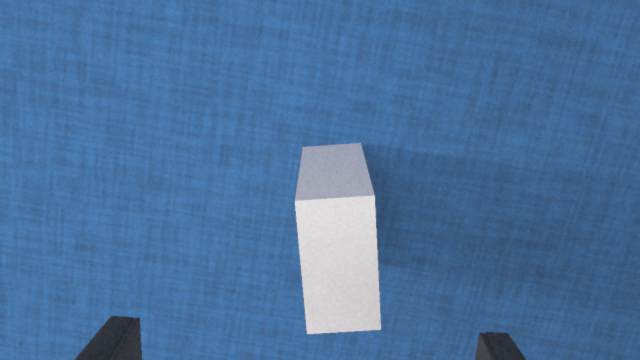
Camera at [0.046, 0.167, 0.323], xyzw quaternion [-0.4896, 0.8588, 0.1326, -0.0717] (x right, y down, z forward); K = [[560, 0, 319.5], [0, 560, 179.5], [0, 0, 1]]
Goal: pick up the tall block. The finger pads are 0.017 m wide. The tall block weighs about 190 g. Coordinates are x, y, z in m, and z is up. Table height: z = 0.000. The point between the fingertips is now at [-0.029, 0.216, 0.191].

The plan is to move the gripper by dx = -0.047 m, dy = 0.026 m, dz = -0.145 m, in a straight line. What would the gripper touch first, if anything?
Nothing

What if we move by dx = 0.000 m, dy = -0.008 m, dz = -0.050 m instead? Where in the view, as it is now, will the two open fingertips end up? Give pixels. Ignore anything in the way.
[203, 253] and [458, 264]

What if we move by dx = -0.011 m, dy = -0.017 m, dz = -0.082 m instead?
[253, 232] and [473, 241]
